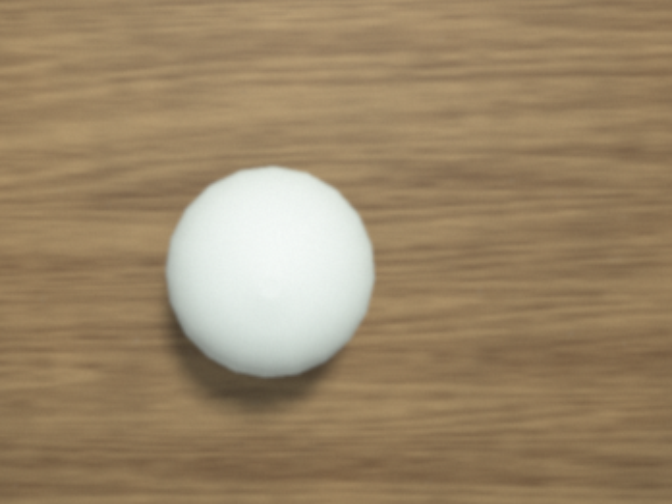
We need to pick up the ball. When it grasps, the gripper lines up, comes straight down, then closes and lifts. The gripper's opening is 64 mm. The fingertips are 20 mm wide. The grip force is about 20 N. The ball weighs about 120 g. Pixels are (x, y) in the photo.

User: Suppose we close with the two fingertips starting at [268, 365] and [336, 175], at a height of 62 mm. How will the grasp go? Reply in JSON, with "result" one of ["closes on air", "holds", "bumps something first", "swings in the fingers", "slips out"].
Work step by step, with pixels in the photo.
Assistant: Way in: clear.
The fingers overlap it by 11 mm from their tips.
They meet a corner or a slope.
That's too steep for friction to hold.
Answer: {"result": "slips out"}
